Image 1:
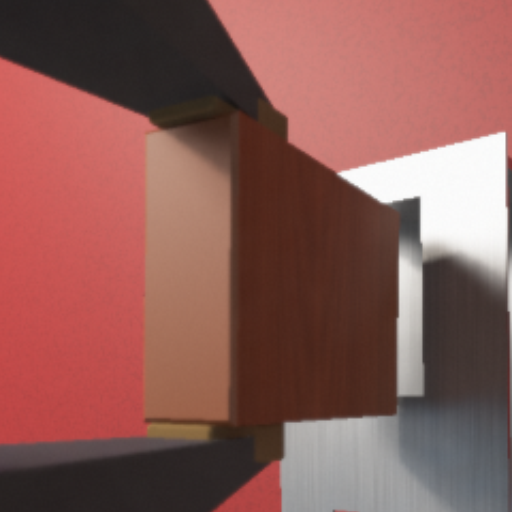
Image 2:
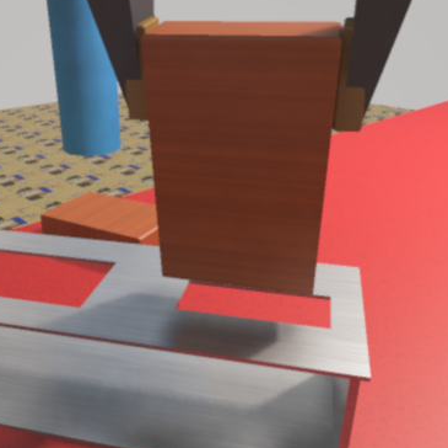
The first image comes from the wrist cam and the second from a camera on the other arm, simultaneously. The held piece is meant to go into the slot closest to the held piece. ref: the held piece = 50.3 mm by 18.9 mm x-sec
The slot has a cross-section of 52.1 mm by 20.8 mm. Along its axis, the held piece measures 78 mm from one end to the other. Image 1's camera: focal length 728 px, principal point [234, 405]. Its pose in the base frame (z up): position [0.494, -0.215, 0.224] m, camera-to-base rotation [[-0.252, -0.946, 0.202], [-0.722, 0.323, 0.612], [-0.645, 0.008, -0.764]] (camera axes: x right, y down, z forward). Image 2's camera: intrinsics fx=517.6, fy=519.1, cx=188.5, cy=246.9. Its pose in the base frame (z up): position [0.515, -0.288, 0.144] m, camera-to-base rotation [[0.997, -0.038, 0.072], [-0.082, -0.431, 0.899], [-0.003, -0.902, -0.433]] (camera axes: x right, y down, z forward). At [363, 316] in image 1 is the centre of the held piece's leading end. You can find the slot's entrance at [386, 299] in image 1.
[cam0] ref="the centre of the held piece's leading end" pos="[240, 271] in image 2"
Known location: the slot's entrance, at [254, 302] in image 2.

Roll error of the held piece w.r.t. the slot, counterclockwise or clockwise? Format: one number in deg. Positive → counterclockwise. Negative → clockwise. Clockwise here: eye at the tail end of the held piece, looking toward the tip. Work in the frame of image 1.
-1
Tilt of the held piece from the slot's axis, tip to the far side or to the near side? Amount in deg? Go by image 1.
8° to the far side
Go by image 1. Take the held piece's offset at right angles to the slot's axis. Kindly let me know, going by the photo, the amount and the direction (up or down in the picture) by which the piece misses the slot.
Down, 5 mm
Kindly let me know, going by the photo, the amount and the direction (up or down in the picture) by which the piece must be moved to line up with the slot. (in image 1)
Up, 5 mm
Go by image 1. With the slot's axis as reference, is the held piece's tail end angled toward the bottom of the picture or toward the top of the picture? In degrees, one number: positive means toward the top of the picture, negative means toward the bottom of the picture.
2
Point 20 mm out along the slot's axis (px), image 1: [347, 291]
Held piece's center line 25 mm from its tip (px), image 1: [322, 306]
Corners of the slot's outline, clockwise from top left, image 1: [351, 209], [421, 195], [423, 395], [353, 396]
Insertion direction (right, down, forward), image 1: [0.64, -0.01, 0.76]
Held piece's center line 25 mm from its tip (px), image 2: [240, 207]
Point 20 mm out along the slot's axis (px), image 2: [257, 251]
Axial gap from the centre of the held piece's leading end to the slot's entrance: 12 mm
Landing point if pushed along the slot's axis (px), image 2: [238, 300]
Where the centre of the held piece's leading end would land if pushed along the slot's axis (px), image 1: [386, 320]
